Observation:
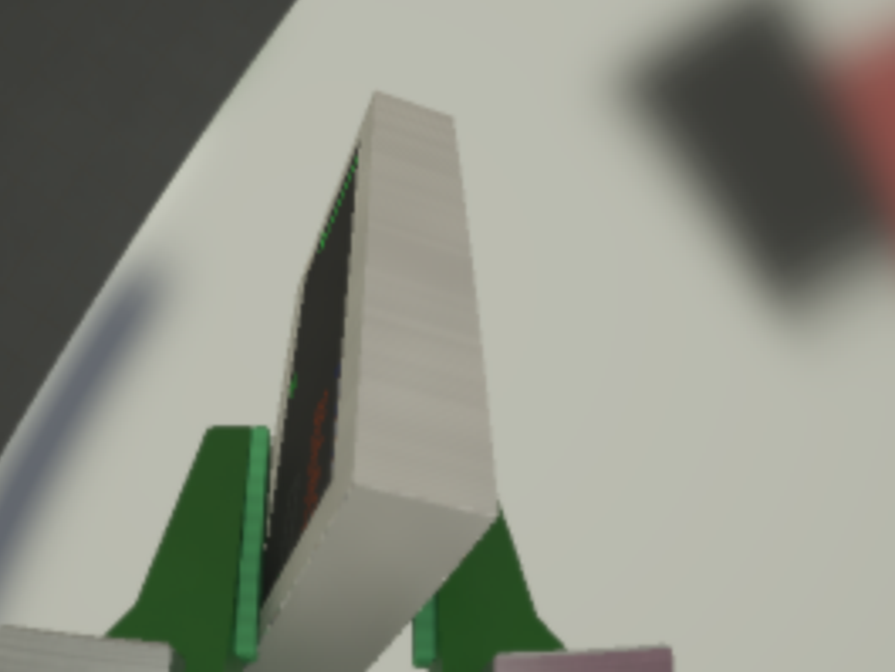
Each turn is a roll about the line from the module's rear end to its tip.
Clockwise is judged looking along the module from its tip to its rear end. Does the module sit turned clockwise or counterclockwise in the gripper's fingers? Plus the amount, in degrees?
18.1 degrees counterclockwise
